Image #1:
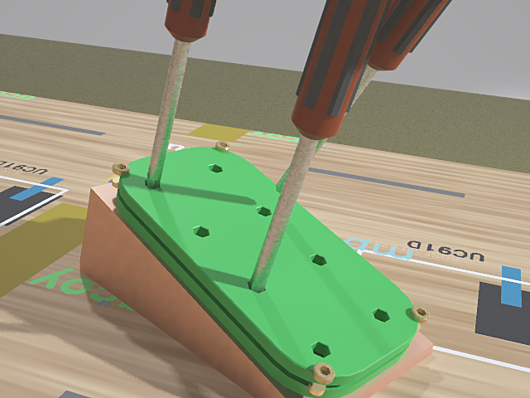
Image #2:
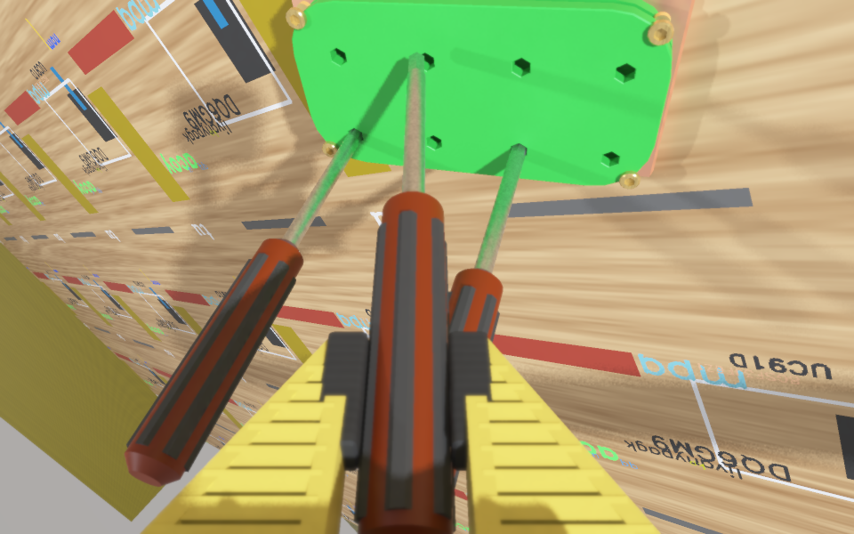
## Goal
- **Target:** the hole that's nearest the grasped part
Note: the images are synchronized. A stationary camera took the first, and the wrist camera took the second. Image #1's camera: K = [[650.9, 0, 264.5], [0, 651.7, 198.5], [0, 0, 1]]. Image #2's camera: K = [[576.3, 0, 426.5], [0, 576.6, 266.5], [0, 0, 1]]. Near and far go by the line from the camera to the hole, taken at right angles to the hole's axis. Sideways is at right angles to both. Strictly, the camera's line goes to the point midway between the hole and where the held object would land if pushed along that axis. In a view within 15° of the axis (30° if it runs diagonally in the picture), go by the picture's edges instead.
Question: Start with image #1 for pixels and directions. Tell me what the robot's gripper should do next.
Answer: Tilt the grasped part's tail end 13° to the left and 10° further from the camera, pivoting on its tip. Roll it 5° anticlockwise, as seen from its tail end. Move the grasped part 3.7 mm to the left and 4.4 mm nearer to the camera. Then push it straight in.
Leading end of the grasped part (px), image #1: (281,189)
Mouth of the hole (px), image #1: (263,211)
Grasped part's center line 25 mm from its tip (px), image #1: (311,147)
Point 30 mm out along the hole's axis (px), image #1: (285,146)
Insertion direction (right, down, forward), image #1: [-0.27, 0.80, 0.54]
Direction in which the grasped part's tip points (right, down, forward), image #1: [-0.43, 0.60, 0.67]
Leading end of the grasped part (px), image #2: (416,59)
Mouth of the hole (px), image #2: (425,62)
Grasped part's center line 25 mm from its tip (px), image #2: (415,105)
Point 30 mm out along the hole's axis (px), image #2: (396,114)
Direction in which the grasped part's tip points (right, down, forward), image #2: [0.00, -0.74, 0.67]
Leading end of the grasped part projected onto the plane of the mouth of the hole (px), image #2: (425,45)
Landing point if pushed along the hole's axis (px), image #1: (274,208)
